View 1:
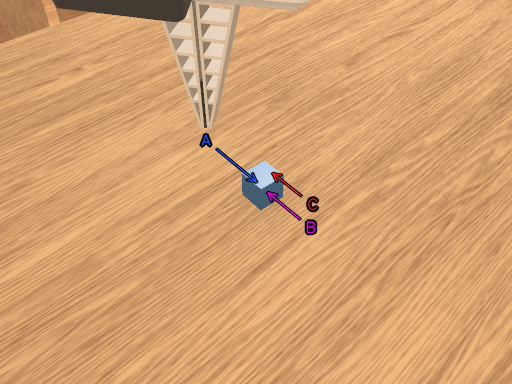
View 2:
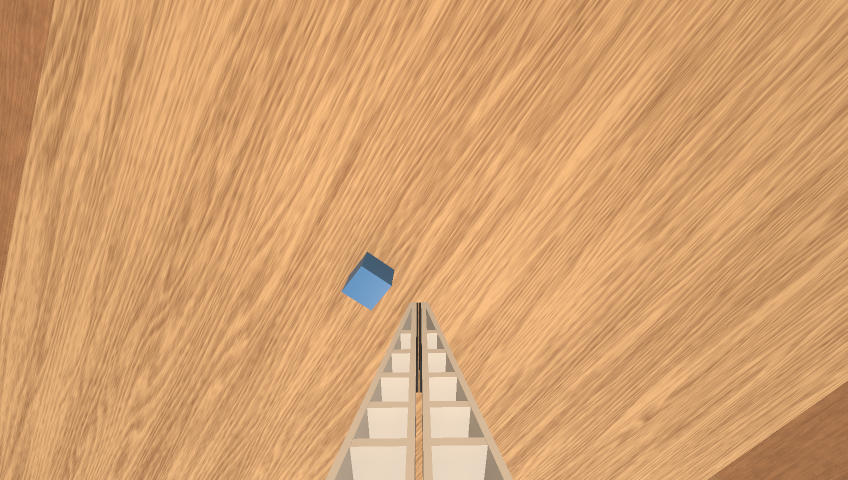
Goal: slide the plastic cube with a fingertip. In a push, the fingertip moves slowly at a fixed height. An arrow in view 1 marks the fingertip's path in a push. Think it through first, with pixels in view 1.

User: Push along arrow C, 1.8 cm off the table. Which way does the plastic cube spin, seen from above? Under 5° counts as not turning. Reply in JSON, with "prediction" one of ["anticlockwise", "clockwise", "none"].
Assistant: Center of mass: (262, 185)
Path: (301, 195) to (272, 173)
Looking along the push, its line passes 1.0 cm right of the center of mass.
Pushing on the right turns it counterclockwise.
Answer: {"prediction": "anticlockwise"}
